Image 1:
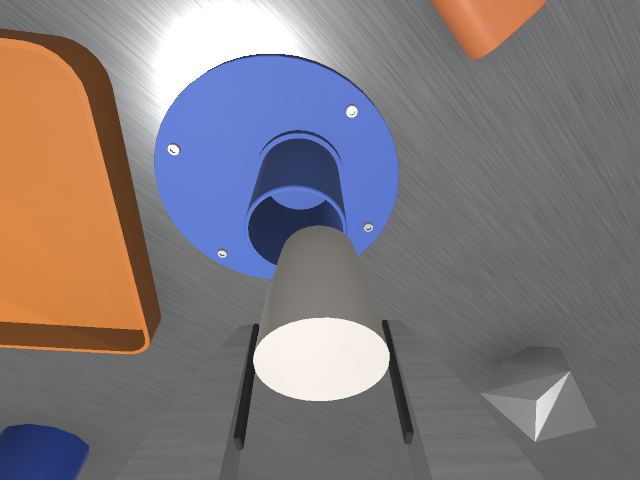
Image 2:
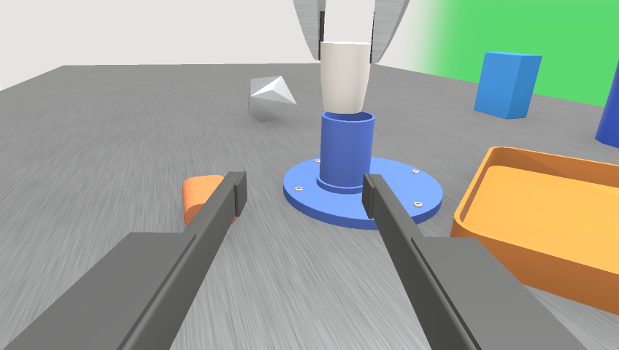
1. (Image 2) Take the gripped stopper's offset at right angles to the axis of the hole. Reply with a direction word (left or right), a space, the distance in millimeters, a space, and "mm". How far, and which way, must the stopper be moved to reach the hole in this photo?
right 3.9 mm

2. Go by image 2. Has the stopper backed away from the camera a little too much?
Yes
